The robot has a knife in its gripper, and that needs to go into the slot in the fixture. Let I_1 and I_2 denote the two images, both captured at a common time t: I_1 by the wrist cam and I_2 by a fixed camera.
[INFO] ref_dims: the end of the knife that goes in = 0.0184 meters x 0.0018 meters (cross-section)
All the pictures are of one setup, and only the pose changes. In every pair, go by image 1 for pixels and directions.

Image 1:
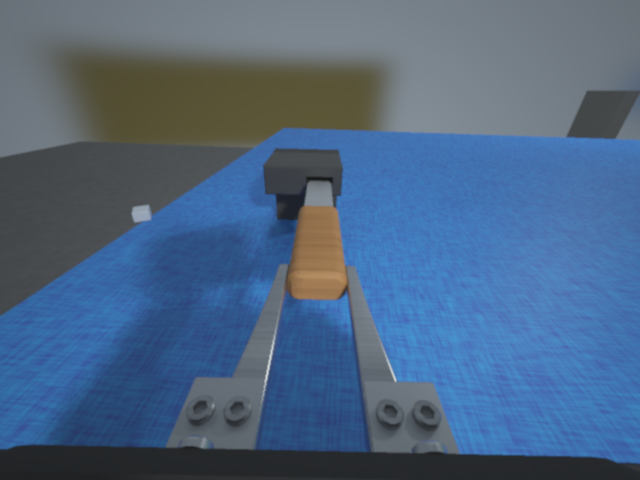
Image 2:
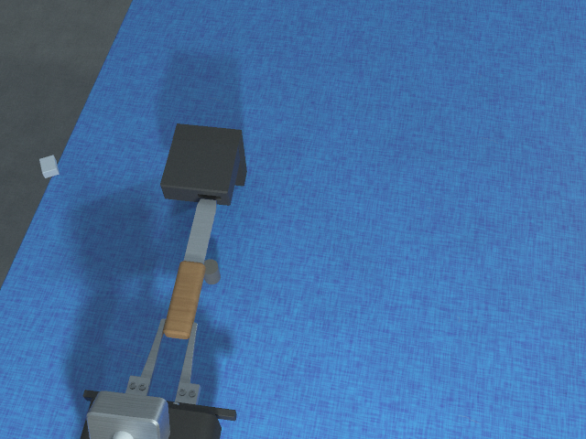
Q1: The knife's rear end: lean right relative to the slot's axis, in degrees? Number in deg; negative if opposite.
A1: 0

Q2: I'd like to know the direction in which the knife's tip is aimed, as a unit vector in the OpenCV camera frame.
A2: [0.01, -0.50, 0.87]

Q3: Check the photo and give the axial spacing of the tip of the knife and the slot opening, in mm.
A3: 3.1 mm

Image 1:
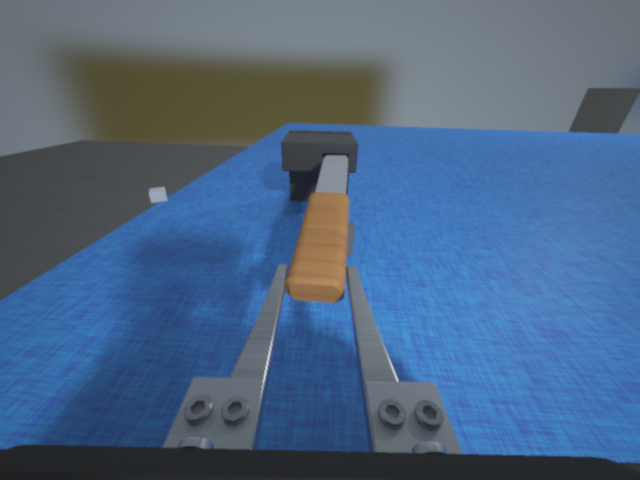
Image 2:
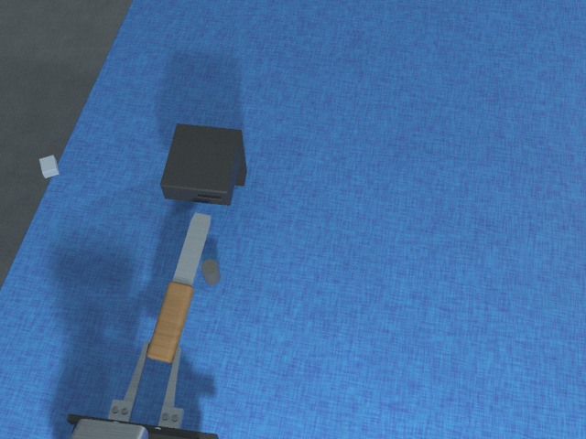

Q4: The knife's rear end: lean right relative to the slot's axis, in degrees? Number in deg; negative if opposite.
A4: -6

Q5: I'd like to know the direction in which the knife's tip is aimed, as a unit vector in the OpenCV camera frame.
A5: [0.11, -0.63, 0.77]

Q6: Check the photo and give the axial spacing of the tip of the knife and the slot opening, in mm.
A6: 22.5 mm

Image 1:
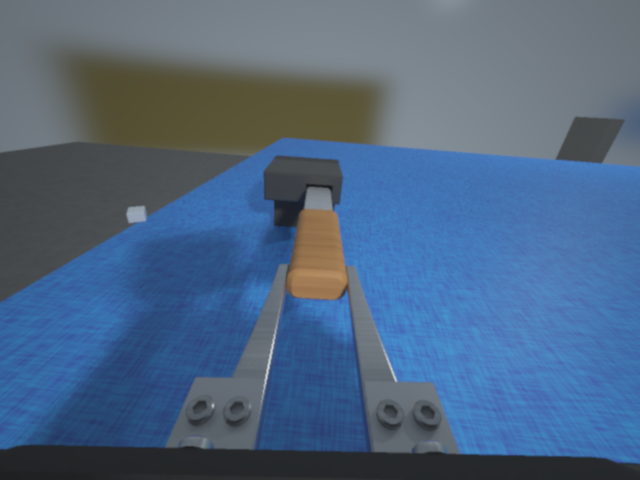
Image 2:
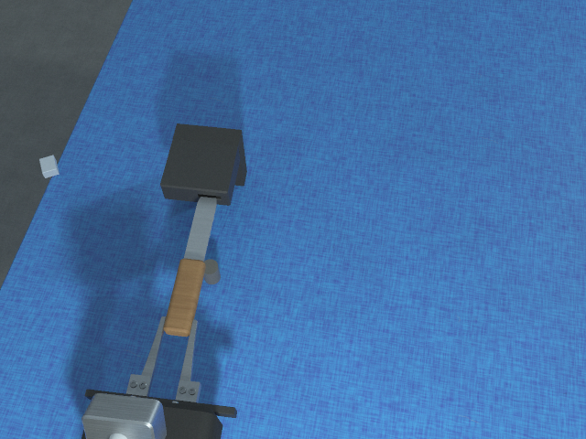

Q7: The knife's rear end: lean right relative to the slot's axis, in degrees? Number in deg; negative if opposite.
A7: 0

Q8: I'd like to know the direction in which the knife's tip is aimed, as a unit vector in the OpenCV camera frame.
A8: [0.01, -0.46, 0.89]

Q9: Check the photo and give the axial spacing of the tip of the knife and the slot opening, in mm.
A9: 1.2 mm

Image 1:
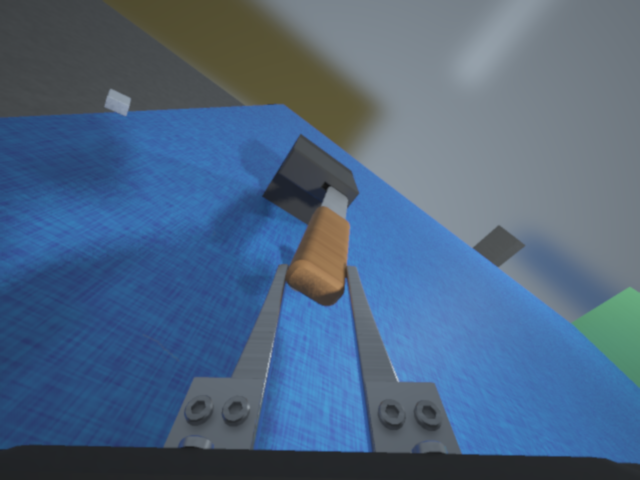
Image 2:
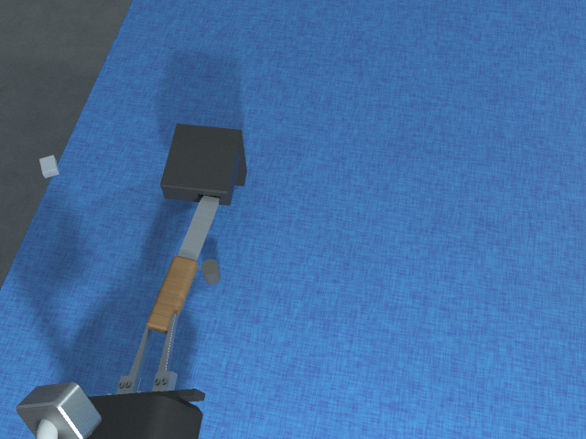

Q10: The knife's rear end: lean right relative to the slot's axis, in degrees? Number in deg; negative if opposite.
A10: -6

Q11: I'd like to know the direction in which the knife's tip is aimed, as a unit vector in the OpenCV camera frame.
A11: [0.13, -0.43, 0.89]

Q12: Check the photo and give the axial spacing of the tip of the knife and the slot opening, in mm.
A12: 1.2 mm
